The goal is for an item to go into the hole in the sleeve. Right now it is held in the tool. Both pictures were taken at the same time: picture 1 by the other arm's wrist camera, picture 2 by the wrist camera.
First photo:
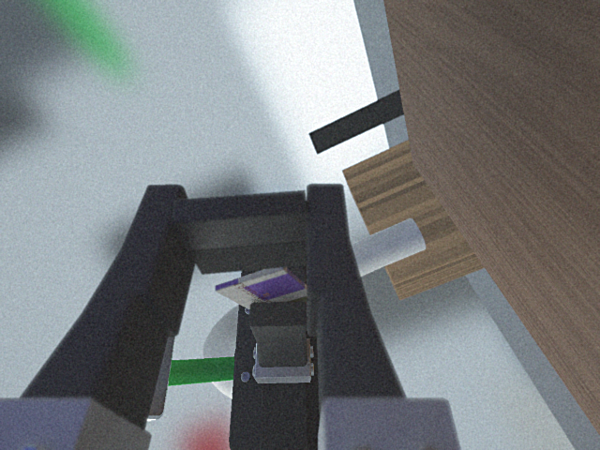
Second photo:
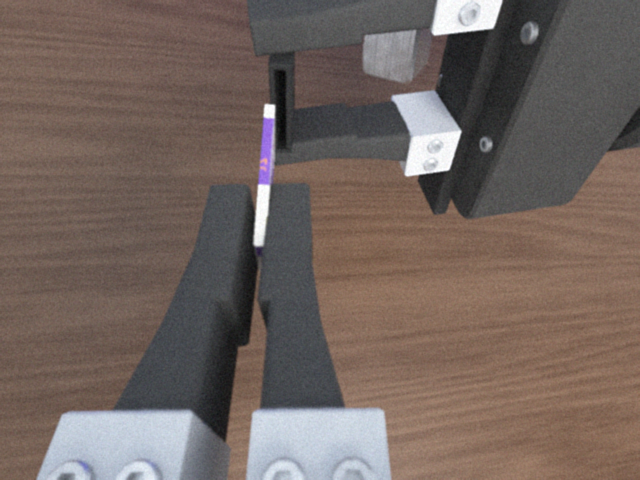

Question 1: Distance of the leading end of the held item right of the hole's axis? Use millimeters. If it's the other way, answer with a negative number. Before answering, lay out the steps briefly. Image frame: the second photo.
Leading end at (270, 135), hole at (281, 113)
Gap along the axis ≈ 14.9 mm
Pushed straight in, it lands at (274, 101)
Its miss has a component of 7.9 px left
Scale that way ≈ 3.66 px/mm
Offset = 7.9 / 3.66 = 2.2 mm
Final answer: -2.2
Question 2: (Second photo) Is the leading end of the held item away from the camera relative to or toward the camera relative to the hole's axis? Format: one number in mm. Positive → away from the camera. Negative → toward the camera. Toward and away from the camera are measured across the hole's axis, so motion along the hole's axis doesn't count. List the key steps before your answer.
The second photo: leading end at (270, 135), hole at (281, 113)
The first photo: leading end at (247, 277), hole at (254, 260)
Let g be the gap along the axis, d the offset away from the second photo's camera, and s the offset to the right in the second photo
s ≈ -2.2 mm
In the second photo it looks 5.3 mm out along the axis: 0.55 g + 0.84 d + 0.02 s = 5.3
In the first photo it looks -3.2 mm across the axis (right is positive): 1.0 d - 0.06 s = -3.2
Solving: g = 14.8 mm, d = -3.3 mm
Final answer: -3.3
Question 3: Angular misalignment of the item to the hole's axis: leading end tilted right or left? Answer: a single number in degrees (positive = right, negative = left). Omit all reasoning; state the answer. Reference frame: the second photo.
-2
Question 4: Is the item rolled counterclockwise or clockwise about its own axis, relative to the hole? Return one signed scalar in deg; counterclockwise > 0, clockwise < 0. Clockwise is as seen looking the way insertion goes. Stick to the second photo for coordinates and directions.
-4
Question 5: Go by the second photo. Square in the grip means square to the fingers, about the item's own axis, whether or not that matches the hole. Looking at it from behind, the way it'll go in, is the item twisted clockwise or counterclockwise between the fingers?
clockwise
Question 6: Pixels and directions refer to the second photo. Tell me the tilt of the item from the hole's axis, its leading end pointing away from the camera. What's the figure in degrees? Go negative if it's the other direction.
-21
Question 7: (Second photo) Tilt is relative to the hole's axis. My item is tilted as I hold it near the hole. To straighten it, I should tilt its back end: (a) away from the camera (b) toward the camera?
b
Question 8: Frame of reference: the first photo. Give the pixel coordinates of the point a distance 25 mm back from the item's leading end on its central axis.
(280, 299)
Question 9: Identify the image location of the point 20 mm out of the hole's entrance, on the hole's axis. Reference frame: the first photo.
(260, 287)
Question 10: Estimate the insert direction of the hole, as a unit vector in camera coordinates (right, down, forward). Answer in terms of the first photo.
[0.00, -0.52, -0.85]
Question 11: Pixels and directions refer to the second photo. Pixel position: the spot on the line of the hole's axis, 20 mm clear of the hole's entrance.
(276, 159)
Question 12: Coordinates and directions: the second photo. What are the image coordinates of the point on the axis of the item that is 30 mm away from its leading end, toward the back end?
(261, 251)
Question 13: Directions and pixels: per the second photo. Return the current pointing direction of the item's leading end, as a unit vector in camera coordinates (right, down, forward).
[0.02, -0.96, 0.29]
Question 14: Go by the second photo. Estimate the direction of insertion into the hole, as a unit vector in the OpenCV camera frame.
[-0.01, -0.78, 0.62]
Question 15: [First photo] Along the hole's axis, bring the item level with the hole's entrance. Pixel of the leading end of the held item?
(241, 256)
